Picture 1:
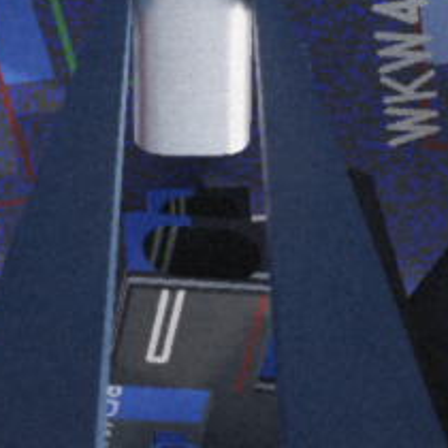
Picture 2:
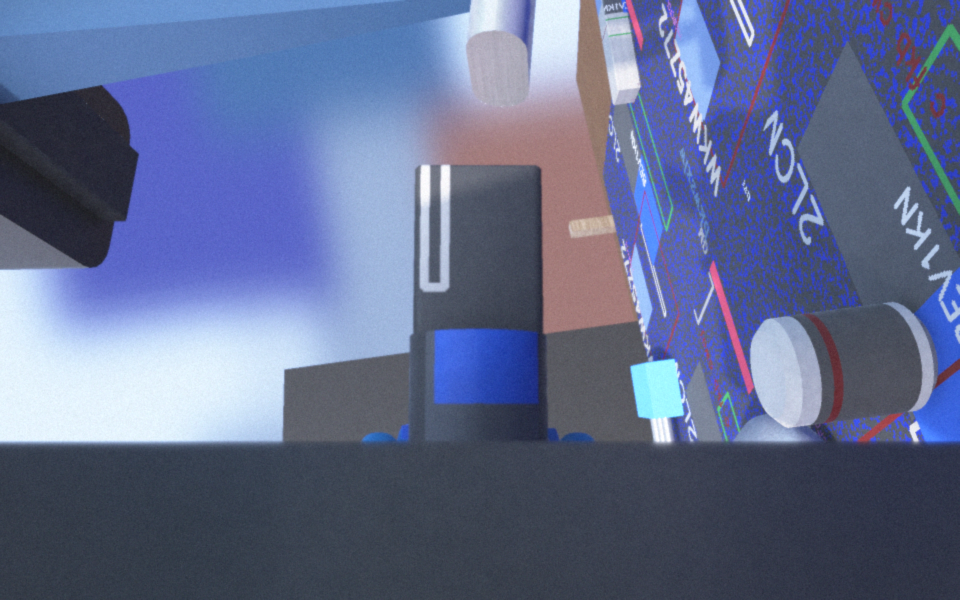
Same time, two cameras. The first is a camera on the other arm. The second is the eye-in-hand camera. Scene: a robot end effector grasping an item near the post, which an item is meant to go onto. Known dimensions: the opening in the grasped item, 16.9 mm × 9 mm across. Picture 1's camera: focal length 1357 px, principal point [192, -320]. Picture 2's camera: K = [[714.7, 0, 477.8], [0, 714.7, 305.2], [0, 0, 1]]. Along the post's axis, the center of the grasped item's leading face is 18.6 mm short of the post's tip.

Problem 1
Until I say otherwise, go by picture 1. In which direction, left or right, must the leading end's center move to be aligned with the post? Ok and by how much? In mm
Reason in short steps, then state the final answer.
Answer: Leading end at [201, 252], post at [192, 135]
Gap along the axis ≈ 18.6 mm
Pushed straight on, it lands at [202, 139]
Its miss has a component of 10.2 px right
Scale that way ≈ 7.4 px/mm
Offset = 10.2 / 7.4 = 1.4 mm
Answer: Left, 1.4 mm

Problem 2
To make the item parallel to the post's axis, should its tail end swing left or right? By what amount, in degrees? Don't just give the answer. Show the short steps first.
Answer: Leading end at [201, 252]
30 mm back along its center line: [163, 403]
If it were straight, that would be at [201, 419]
The difference has a component of 37.7 px left
At about 6.81 px/mm, that's 37.7 / 6.81 = 5.5 mm
Its tail end leans asin(5.5 / 30) = 11° that way, so its leading end points right
Answer: Right, 11°

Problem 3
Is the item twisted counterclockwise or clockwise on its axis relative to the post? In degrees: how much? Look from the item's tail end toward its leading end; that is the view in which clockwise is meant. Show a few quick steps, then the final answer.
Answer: Across its leading end, its midline runs from [125, 246] to [276, 257]
Matched to the post, that would run from [125, 240] to [277, 263]
So it's rolled about 6° clockwise
Answer: Clockwise, 6°

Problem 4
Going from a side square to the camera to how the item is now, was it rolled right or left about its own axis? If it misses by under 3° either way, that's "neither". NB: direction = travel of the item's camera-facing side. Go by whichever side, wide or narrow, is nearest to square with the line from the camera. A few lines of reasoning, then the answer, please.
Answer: Across its leading end, its midline runs from [125, 246] to [276, 257]
Square to the camera, that would run from [127, 230] to [276, 274]
So it's rolled about 17° right
Answer: Right

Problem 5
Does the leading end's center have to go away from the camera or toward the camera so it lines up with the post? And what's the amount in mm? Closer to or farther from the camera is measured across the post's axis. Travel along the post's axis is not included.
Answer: Away, 0.8 mm

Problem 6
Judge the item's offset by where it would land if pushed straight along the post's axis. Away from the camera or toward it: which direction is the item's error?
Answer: Toward the camera.

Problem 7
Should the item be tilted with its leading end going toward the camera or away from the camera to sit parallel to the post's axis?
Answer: Away
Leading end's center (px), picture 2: [478, 194]
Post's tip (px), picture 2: [498, 71]
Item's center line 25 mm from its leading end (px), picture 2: [478, 404]
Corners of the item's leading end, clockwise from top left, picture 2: [414, 163], [542, 163], [528, 218], [428, 218]
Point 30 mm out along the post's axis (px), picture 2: [477, 287]
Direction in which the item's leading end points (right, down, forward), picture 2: [0.00, -0.99, 0.15]
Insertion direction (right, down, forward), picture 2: [0.09, -0.94, 0.32]
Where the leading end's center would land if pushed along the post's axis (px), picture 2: [491, 64]

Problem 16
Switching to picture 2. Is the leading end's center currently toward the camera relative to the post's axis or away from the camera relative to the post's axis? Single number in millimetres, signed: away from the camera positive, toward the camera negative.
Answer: -1.3

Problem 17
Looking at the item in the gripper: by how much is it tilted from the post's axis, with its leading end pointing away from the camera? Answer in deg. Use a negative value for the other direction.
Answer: -10

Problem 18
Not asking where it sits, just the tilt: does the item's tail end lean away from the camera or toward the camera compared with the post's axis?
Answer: Away
